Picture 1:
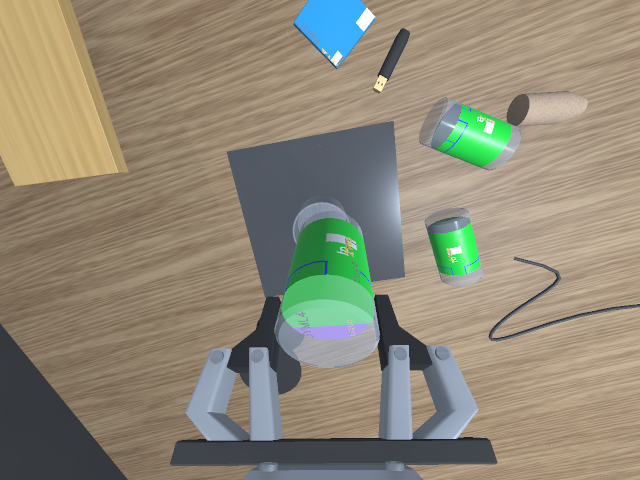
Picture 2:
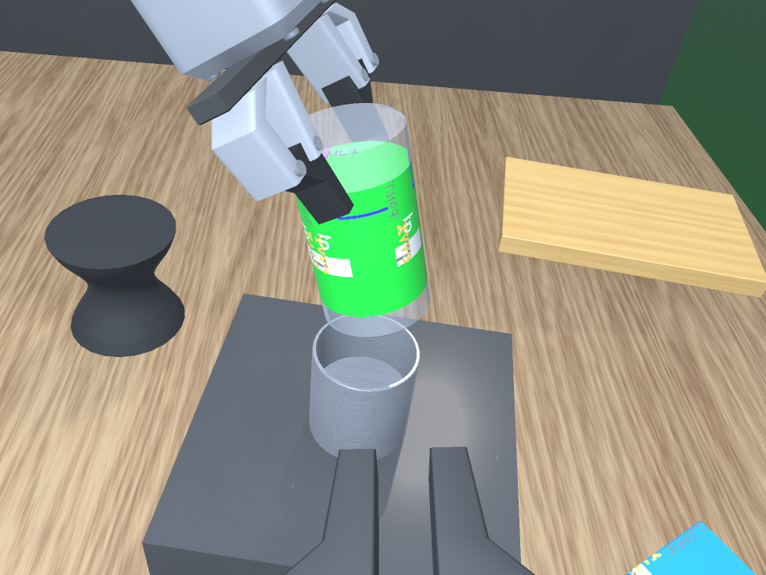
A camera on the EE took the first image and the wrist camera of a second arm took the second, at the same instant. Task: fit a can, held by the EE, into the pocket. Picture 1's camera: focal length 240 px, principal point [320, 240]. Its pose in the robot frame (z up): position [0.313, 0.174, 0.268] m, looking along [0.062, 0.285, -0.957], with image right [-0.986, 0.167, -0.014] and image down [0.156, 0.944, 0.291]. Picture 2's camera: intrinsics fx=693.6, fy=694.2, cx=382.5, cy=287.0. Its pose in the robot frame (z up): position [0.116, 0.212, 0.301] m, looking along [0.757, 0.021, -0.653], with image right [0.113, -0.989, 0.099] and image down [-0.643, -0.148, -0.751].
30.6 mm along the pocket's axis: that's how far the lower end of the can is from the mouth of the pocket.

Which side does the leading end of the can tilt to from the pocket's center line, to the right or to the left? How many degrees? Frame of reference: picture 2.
15° right

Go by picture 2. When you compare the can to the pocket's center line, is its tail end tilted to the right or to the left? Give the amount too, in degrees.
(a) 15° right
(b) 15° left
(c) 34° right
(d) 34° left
b

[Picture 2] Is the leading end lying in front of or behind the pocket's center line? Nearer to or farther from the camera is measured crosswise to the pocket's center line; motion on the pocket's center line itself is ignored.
In front

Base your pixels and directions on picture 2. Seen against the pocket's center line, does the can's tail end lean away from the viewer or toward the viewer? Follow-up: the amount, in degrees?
6° away

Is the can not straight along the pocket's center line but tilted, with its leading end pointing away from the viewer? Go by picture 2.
No

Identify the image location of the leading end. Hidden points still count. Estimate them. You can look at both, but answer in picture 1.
[330, 238]

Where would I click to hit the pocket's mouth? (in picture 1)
[321, 231]

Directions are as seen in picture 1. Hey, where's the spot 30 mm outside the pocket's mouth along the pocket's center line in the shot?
[321, 243]

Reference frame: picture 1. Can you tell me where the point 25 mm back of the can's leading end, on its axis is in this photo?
[329, 261]

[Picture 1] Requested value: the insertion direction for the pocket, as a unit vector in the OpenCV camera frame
[0.01, -0.29, 0.96]

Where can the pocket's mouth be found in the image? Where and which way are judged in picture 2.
[366, 349]

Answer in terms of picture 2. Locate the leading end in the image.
[377, 307]

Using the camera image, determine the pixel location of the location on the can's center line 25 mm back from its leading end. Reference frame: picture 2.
[367, 253]

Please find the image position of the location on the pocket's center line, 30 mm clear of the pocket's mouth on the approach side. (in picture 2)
[373, 297]

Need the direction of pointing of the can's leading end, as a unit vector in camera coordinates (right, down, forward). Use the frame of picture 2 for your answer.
[0.15, 0.82, 0.55]

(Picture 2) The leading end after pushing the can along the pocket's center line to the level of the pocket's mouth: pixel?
[370, 361]

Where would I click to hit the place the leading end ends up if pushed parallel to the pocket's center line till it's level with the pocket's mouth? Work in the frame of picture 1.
[329, 227]

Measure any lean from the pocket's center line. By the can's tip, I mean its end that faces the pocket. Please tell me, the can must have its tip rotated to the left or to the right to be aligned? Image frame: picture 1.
To the left.

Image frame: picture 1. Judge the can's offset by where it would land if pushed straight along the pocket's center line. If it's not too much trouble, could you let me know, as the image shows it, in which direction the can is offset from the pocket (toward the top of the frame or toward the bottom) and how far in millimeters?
Toward the top of the frame, 3.7 mm

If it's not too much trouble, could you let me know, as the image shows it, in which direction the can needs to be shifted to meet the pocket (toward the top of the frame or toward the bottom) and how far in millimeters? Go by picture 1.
Toward the bottom of the frame, 3.7 mm
